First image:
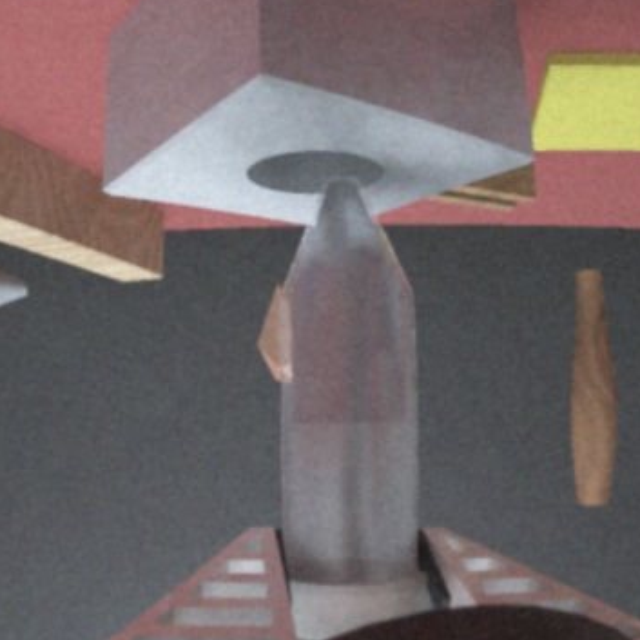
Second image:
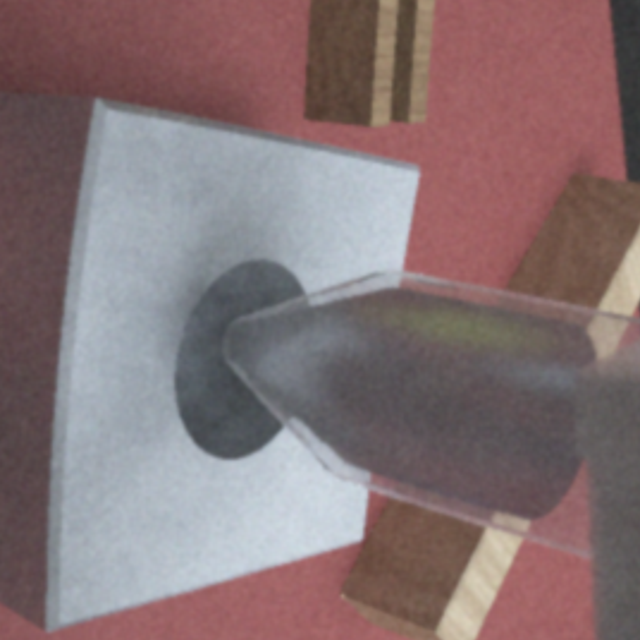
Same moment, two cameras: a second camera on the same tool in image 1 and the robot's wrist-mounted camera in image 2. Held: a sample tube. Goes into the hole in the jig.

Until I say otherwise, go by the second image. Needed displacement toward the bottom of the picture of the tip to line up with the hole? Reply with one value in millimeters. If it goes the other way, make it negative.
+2
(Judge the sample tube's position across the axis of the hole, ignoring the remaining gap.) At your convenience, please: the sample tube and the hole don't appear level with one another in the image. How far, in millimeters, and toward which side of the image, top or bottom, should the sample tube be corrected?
Toward the bottom, 2 mm
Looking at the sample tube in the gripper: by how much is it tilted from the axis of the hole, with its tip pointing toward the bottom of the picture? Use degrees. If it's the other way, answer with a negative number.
+0.8
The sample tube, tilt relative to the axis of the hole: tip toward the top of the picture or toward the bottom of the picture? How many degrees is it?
Down, 0.8°
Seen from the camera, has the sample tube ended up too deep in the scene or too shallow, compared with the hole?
Too shallow
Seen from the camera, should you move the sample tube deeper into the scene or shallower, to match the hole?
Deeper
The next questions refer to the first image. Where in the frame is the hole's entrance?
[315, 174]
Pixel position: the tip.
[341, 180]
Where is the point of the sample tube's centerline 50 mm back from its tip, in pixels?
[349, 485]
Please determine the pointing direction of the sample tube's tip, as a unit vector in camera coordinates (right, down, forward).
[-0.01, -1.00, 0.06]
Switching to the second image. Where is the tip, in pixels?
[239, 342]
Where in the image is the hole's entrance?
[248, 360]
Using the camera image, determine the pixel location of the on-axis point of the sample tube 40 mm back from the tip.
[553, 422]
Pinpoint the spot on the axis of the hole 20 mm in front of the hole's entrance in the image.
[385, 400]
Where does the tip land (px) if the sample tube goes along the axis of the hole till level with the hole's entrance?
[228, 339]
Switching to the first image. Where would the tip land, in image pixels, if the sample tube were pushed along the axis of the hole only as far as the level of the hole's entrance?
[341, 170]
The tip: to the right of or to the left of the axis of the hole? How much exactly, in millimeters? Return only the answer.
Right, 4 mm
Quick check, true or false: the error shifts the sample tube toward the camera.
True
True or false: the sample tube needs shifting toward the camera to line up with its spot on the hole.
False
